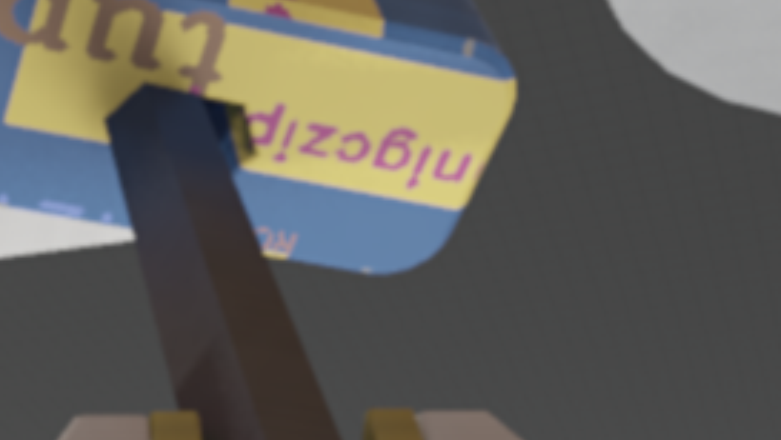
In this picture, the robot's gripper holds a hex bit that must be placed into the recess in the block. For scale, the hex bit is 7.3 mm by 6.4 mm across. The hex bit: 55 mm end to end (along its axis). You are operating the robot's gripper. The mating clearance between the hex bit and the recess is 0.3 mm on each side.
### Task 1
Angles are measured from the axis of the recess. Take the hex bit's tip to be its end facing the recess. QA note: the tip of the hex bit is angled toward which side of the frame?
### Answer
Left
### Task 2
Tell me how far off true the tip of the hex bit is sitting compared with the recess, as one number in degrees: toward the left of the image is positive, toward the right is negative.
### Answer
4°
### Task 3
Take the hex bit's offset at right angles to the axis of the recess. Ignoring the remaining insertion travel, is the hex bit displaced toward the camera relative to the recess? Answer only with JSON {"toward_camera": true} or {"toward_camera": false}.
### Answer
{"toward_camera": true}
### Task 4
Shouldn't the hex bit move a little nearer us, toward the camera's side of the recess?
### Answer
No
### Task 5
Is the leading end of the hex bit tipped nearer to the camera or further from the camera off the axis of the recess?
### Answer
Further
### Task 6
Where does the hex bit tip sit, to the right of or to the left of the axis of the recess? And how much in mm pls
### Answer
3 mm left
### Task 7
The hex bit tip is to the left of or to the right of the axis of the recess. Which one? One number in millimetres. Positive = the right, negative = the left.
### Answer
-3
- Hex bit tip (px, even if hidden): [156, 128]
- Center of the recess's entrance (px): [199, 143]
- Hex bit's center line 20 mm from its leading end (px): [208, 286]
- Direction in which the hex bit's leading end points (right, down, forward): [-0.09, -0.45, 0.89]
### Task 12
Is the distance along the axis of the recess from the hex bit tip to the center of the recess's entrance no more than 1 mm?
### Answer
Yes
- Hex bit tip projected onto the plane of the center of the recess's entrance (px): [154, 121]
